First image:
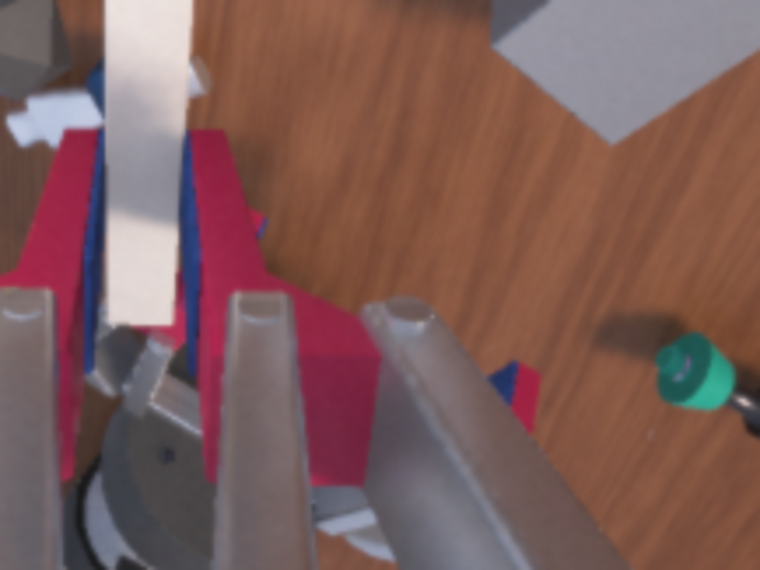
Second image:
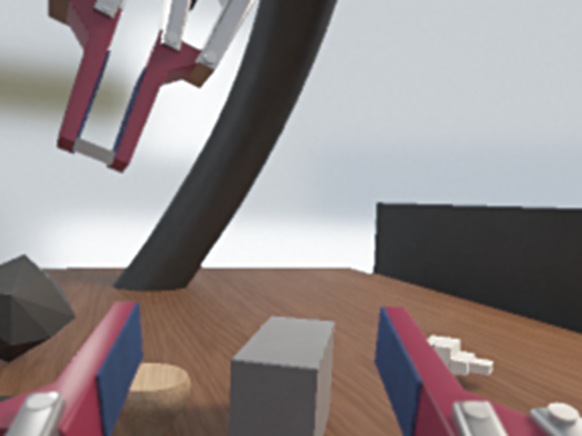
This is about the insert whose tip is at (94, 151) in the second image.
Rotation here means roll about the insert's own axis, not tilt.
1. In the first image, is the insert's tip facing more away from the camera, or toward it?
Away

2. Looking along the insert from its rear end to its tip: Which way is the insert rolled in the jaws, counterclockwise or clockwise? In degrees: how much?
0 degrees
